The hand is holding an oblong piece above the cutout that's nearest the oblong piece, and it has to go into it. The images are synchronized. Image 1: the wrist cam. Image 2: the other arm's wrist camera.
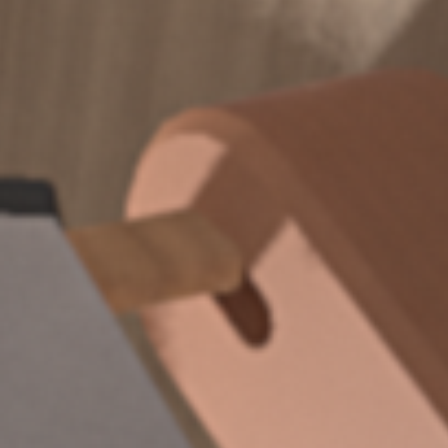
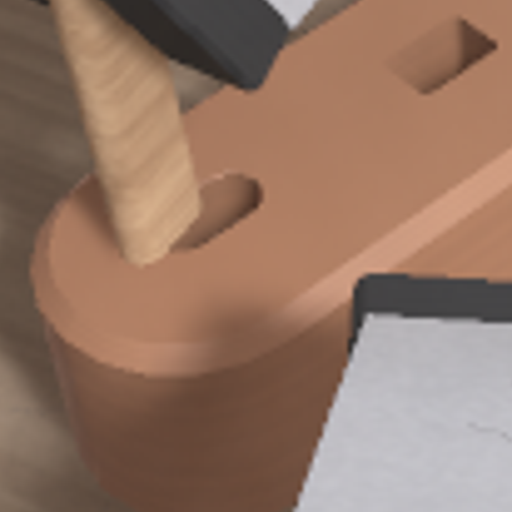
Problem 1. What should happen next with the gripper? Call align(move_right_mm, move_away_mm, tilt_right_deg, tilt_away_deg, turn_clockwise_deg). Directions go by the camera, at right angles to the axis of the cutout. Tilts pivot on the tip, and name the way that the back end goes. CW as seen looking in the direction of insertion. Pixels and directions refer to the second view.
align(3.4, 0.9, 2, 0, 16)
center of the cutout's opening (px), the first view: (234, 293)
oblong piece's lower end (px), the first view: (209, 247)
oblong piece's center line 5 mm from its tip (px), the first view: (147, 260)
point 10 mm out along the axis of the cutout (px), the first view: (109, 325)
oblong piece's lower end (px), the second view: (160, 226)
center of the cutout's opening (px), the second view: (207, 210)
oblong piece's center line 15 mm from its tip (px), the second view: (120, 72)
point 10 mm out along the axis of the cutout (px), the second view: (187, 108)
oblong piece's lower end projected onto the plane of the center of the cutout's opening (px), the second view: (160, 229)
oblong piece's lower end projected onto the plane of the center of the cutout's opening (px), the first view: (212, 247)
